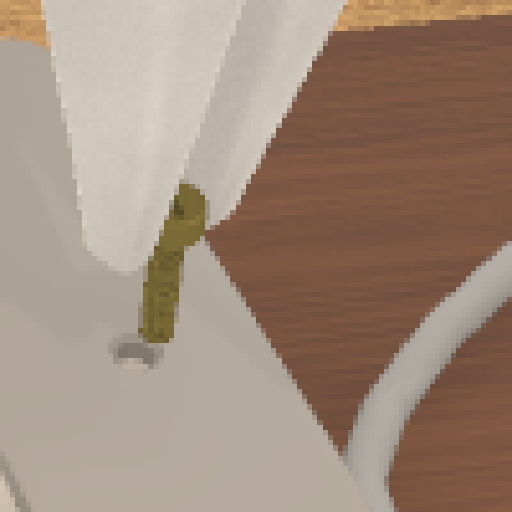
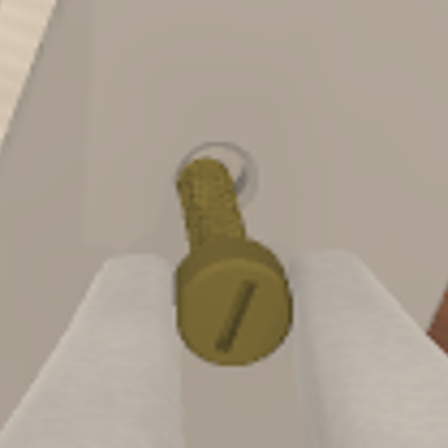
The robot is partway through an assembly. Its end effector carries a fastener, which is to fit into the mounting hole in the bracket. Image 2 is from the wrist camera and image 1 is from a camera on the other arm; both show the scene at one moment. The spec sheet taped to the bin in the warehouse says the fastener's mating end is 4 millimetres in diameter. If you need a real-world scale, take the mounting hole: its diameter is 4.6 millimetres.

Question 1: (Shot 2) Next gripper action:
Swing the fastener's rear end 2 deg to the left, pivoting on its tip. Shift the fastener 1 mm to the right and 2 mm away from the viewer. Then guide it straight in.
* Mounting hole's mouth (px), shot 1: (135, 351)
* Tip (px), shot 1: (156, 332)
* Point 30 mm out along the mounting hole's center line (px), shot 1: (166, 146)
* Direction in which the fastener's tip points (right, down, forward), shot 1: [-0.09, 0.71, 0.70]
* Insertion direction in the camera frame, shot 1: [-0.12, 0.72, 0.68]
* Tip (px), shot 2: (204, 181)
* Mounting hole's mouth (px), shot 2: (217, 180)
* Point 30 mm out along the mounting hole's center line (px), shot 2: (249, 393)
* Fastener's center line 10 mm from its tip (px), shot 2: (219, 245)
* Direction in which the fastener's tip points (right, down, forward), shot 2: [-0.07, -0.26, 0.96]
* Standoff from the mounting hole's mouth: 4 mm
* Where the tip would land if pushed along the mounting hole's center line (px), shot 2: (201, 160)
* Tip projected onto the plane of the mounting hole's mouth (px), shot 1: (153, 355)
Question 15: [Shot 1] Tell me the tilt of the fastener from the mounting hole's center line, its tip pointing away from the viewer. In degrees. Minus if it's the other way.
2
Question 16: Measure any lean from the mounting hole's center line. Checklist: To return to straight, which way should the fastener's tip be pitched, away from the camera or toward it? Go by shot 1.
The tip should be pitched 2° toward the camera.
